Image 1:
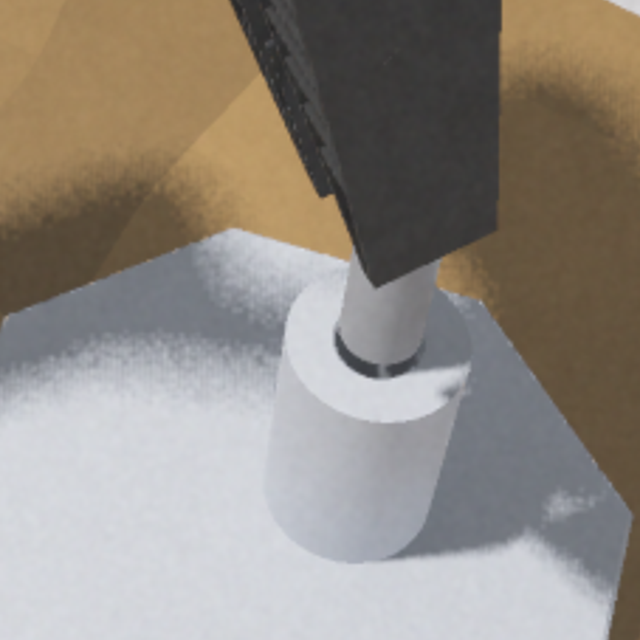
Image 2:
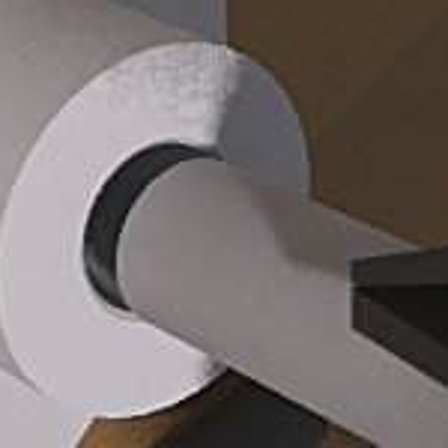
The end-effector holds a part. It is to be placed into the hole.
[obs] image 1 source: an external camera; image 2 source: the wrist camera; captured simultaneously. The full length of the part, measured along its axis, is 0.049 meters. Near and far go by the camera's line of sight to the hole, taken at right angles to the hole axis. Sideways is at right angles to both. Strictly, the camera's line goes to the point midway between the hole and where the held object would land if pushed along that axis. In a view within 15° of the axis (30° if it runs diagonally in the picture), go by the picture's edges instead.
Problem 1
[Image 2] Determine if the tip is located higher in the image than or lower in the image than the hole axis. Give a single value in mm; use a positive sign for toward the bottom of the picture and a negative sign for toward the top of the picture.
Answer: 0.0

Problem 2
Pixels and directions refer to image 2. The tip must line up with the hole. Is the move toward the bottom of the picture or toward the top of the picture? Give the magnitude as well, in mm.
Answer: 0.0 mm
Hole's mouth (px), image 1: (378, 341)
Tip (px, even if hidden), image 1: (379, 334)
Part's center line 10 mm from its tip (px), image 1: (387, 296)
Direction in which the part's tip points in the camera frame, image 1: [0.04, 0.64, 0.76]
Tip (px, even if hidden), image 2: (175, 236)
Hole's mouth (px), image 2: (160, 229)
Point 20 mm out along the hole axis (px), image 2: (341, 318)
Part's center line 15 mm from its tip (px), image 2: (309, 301)
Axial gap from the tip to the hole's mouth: 1.7 mm
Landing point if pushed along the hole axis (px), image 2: (160, 229)
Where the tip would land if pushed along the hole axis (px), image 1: (378, 341)
